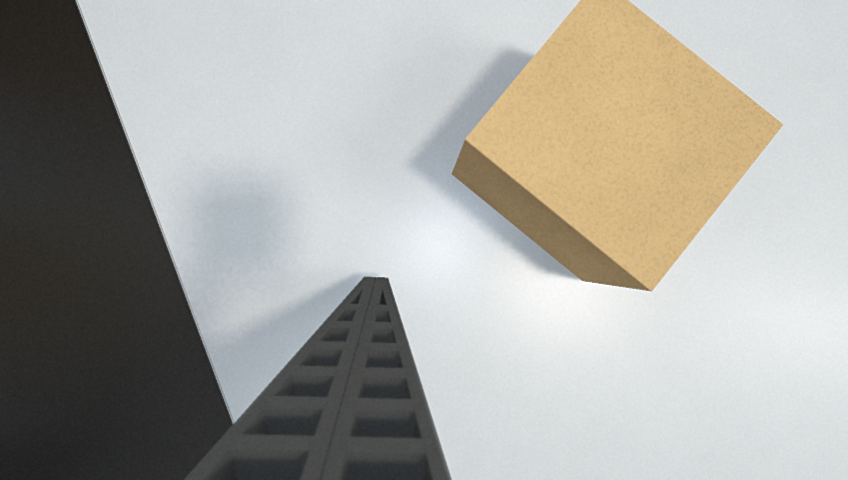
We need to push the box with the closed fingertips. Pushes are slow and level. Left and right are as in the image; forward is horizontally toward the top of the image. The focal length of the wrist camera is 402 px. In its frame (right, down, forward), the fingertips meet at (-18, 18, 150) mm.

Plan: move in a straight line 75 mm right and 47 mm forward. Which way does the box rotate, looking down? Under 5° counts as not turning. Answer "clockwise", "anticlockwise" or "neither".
neither

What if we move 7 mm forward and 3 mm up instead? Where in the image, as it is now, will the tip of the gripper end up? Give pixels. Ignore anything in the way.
(375, 269)
